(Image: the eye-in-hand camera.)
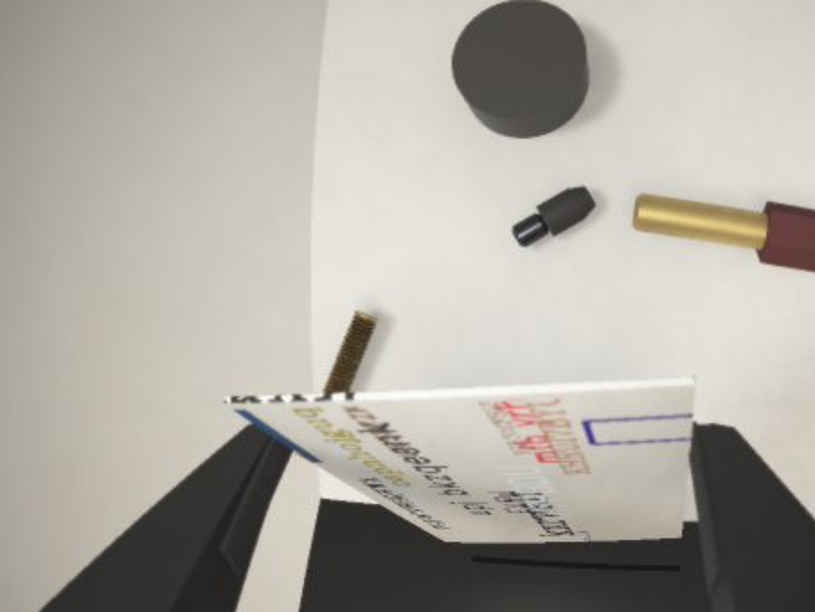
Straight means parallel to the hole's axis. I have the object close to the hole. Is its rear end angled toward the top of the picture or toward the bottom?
Bottom
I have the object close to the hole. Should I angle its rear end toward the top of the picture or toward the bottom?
Top
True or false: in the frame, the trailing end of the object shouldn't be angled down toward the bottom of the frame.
True
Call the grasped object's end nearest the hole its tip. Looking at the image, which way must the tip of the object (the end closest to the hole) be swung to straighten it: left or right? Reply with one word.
left
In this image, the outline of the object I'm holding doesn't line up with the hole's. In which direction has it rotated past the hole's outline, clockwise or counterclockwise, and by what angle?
Counterclockwise, 2.8°.
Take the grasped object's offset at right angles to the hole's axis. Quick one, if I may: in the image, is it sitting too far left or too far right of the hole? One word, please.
left
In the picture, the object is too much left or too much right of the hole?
Too much left
